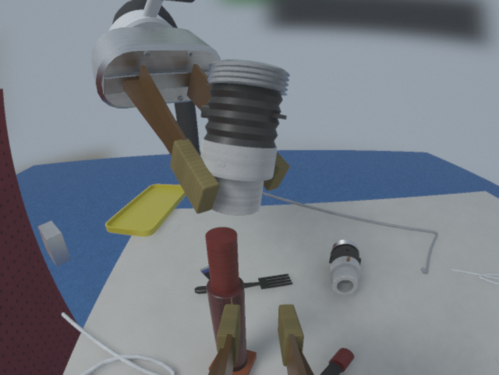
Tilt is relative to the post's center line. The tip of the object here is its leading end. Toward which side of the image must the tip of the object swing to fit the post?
Right
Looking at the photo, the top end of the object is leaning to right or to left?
right
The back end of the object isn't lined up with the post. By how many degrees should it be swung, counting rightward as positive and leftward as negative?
-8°
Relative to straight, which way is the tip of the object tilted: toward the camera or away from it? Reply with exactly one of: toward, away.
toward
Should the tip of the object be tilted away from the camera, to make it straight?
Yes
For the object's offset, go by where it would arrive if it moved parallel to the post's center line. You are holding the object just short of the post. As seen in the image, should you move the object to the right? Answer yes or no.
No
